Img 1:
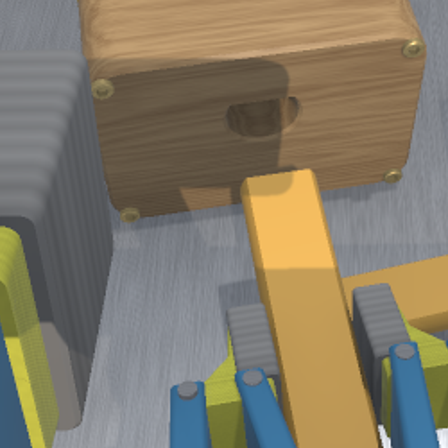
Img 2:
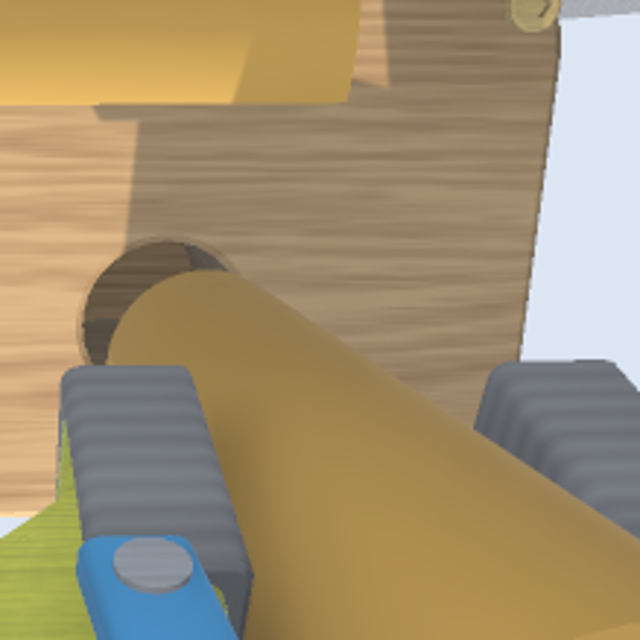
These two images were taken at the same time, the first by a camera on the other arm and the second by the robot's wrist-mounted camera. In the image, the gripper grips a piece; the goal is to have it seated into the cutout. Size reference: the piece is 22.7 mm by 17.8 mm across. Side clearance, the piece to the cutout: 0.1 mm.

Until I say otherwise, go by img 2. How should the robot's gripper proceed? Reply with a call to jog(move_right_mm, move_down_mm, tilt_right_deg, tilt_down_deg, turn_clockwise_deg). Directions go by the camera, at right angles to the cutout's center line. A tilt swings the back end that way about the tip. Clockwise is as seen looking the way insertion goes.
jog(0.0, 0.1, 0, 0, 0)
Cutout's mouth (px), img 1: (263, 116)
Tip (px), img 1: (278, 186)
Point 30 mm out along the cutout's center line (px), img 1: (280, 195)
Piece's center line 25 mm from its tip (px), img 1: (294, 258)
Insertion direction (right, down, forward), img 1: [-0.19, -0.78, 0.60]
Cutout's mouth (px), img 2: (164, 325)
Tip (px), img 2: (201, 365)
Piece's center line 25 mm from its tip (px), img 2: (250, 421)
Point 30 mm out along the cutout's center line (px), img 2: (206, 372)
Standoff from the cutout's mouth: 26.7 mm
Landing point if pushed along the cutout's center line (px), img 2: (164, 324)
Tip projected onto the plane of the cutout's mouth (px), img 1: (263, 116)
